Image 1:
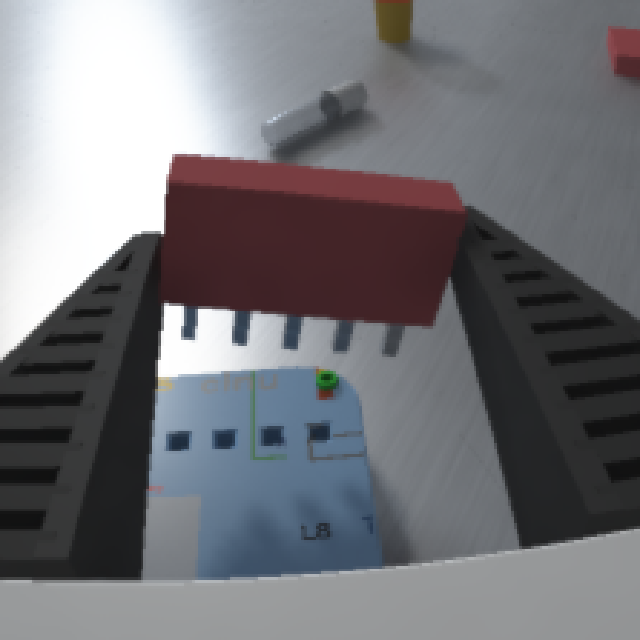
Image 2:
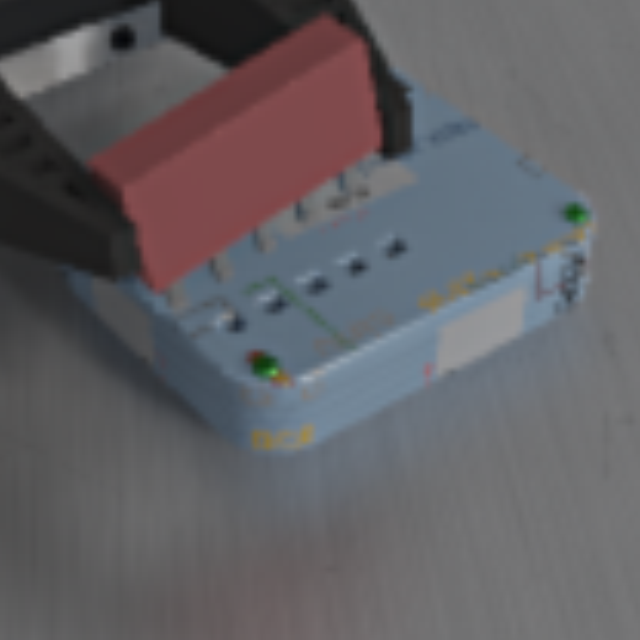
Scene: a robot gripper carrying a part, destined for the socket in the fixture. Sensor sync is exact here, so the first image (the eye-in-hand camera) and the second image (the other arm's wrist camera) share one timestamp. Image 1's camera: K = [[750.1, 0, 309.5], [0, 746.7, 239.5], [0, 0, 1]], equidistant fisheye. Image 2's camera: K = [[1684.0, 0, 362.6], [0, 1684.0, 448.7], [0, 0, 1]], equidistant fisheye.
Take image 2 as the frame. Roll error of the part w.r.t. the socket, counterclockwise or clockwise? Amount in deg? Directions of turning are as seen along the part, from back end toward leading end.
0°
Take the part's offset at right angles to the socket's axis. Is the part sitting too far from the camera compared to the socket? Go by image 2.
No
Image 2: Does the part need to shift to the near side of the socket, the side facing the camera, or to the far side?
far
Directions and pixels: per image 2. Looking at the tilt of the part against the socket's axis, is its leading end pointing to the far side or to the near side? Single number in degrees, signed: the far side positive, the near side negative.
8
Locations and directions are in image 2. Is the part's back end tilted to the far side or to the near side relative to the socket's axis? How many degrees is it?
8° to the near side
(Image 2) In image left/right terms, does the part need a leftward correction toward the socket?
No
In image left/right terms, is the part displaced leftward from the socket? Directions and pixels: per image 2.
Yes
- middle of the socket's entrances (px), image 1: (225, 438)
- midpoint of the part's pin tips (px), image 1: (289, 344)
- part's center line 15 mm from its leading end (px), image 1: (303, 267)
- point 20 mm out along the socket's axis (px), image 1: (207, 352)
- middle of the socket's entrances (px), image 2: (313, 283)
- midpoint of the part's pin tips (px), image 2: (266, 246)
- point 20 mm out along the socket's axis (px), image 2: (314, 182)
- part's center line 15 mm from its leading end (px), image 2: (247, 174)
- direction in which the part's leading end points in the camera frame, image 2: [0.14, 0.60, 0.79]
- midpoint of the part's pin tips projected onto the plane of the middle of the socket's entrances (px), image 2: (267, 329)
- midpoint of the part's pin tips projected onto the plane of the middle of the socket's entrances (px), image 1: (297, 413)
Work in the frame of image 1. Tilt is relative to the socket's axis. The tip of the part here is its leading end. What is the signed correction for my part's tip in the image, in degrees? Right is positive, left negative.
12°
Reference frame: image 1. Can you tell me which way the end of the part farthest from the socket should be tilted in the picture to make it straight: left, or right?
Left
